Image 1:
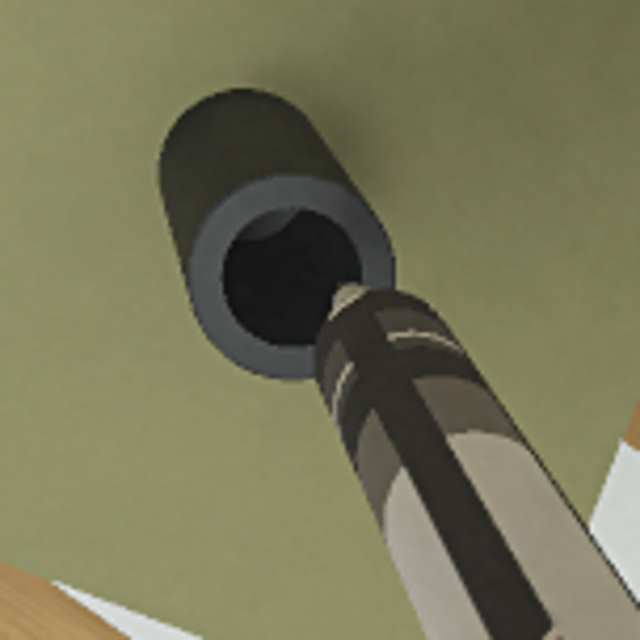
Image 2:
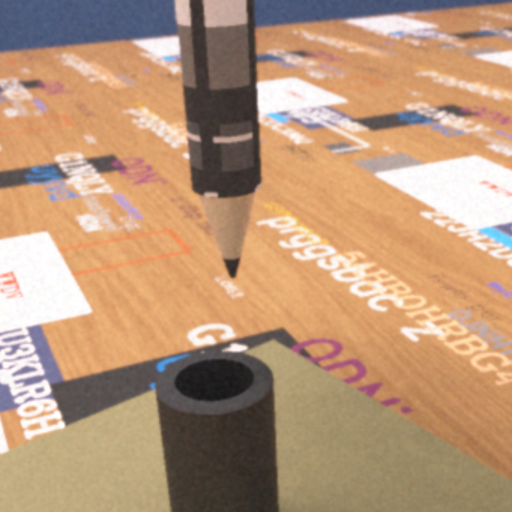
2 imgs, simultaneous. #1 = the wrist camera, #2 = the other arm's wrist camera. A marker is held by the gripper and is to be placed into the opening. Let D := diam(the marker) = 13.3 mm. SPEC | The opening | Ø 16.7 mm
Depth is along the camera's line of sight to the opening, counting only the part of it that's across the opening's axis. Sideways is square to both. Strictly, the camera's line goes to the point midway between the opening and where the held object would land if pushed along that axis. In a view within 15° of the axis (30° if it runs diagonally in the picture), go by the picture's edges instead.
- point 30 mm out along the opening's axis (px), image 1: x=342, y=384
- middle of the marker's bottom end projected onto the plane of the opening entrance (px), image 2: x=238, y=366
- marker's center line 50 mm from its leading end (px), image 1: x=481, y=534
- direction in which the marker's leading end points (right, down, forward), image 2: [0.02, 0.87, 0.50]
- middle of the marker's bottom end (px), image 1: x=343, y=287

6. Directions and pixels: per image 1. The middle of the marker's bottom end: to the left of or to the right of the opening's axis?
right

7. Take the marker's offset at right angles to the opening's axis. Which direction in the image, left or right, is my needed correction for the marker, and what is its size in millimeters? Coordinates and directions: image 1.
Left, 4.6 mm
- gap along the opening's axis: 21.2 mm
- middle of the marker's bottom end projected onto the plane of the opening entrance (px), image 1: x=307, y=222
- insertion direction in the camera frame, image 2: [0.02, 0.87, 0.50]

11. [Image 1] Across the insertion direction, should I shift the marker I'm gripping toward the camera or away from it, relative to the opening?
I should shift it away from the camera.
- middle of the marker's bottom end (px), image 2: x=232, y=276
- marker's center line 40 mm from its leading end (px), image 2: x=219, y=70
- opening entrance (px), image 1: x=292, y=277
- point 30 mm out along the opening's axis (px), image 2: x=203, y=245
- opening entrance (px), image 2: x=214, y=379

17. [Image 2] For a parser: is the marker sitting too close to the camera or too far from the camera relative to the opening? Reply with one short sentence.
It is too far from the camera.
